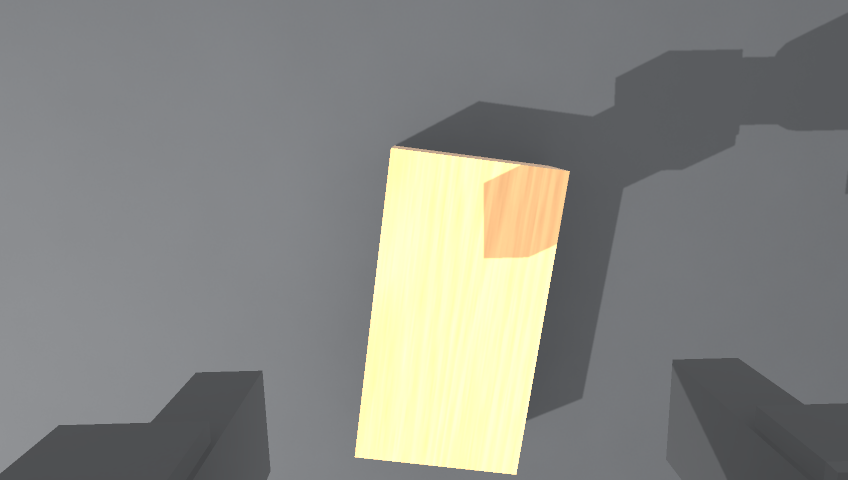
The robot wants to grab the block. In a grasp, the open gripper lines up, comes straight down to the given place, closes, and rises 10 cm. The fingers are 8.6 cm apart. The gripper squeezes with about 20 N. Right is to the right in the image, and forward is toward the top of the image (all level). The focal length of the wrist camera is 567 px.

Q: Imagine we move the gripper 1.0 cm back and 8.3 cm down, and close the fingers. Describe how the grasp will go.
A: It's held firmly, and lifts cleanly.

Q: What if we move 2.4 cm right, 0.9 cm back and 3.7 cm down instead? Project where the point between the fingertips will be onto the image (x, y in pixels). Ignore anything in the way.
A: [539, 380]

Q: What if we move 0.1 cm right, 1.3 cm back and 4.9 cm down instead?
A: [457, 373]
